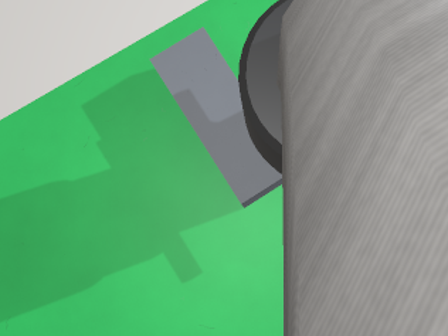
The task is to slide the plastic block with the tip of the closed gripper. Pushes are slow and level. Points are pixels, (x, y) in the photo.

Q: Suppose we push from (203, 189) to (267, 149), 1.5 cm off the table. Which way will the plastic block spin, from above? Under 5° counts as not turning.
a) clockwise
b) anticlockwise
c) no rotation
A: b
